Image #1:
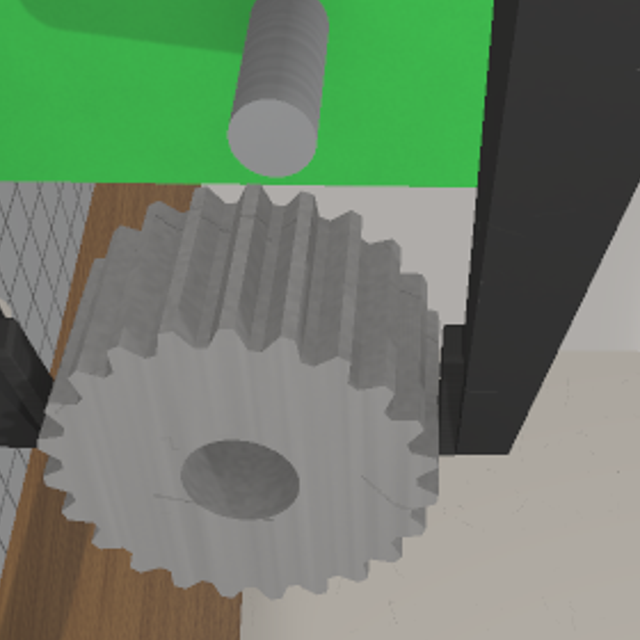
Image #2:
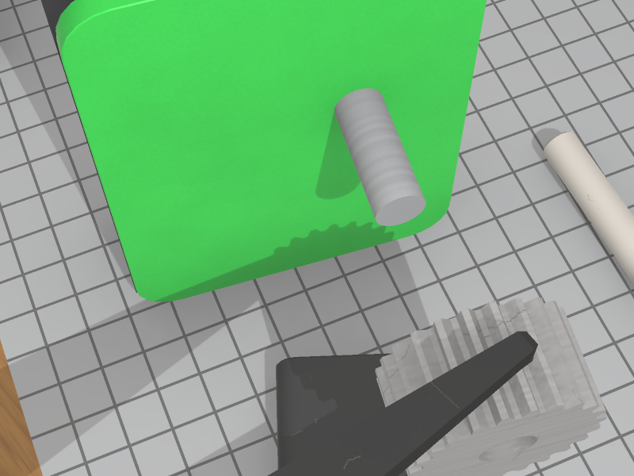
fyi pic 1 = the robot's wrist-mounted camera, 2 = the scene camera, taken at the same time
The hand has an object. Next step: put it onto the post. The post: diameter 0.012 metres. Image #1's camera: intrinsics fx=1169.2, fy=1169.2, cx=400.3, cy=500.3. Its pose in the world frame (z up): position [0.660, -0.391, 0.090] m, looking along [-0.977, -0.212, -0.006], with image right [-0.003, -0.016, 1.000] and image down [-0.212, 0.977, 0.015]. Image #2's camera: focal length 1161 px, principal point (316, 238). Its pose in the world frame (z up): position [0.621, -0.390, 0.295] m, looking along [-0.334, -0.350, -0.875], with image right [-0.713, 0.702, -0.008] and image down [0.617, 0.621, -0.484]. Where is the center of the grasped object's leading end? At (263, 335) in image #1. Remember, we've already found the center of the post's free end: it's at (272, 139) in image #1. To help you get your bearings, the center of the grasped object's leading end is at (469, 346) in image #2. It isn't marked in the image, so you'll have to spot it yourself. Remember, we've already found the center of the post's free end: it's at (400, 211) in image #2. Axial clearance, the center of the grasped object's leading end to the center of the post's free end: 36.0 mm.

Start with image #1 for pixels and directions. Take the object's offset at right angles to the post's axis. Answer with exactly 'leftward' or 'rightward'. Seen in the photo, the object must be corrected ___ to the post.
leftward
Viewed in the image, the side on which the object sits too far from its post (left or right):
Right
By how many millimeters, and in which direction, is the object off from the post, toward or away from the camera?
2 mm away from the camera
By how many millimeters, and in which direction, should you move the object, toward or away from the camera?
2 mm toward the camera
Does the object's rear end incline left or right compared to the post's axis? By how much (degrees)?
Left, 1.0°
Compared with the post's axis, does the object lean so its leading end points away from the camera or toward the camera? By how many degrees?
Away, 1.3°
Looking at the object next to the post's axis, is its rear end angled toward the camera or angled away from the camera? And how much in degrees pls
Toward, 1.3°
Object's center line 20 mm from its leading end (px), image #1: (243, 461)
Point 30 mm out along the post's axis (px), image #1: (250, 284)
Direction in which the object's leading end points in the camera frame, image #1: [0.03, -0.75, 0.66]
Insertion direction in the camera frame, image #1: [0.02, -0.77, 0.64]
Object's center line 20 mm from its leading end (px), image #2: (503, 435)
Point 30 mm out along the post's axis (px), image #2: (447, 328)
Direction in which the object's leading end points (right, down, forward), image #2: [-0.27, -0.85, 0.46]
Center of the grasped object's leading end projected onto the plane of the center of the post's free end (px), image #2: (412, 203)
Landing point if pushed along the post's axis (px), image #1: (287, 156)
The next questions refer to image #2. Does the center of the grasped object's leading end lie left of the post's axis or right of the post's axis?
Right
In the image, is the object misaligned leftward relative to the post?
No
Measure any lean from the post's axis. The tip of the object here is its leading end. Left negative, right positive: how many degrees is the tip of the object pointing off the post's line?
1.6°
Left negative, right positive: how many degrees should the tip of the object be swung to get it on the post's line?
-1.6°
